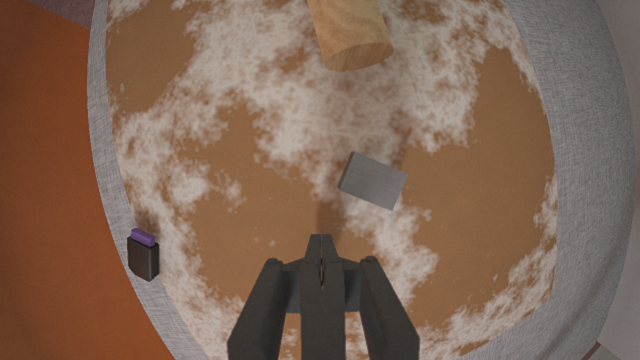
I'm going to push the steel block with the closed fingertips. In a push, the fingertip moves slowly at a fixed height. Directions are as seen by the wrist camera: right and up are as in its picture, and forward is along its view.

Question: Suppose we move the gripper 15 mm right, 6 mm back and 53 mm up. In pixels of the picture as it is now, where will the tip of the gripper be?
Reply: [349, 159]

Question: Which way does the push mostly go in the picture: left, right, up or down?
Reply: up

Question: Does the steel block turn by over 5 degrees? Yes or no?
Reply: Yes
